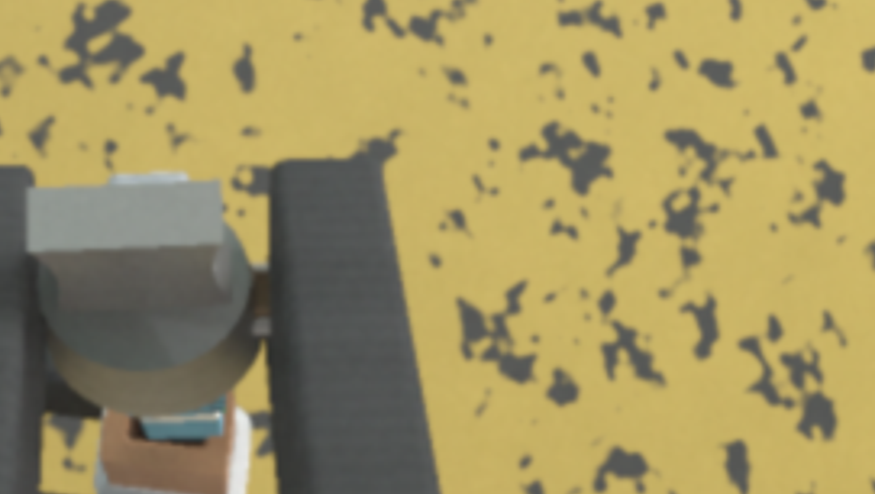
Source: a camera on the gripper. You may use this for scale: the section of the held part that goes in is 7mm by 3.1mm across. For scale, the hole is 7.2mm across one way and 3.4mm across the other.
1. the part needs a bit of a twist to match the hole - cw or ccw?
cw
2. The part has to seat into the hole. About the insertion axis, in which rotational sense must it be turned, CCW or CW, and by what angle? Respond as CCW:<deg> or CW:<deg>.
CW:8.6
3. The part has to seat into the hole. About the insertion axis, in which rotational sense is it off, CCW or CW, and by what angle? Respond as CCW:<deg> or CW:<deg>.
CCW:8.6
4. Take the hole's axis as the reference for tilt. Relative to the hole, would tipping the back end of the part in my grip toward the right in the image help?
Yes
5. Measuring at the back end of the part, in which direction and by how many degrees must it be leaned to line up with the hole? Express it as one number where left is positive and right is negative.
-2.0°
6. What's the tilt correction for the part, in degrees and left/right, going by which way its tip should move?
2.0° left
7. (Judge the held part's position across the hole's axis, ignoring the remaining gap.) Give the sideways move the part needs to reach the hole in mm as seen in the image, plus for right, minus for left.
-2 mm
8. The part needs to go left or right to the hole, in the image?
Left
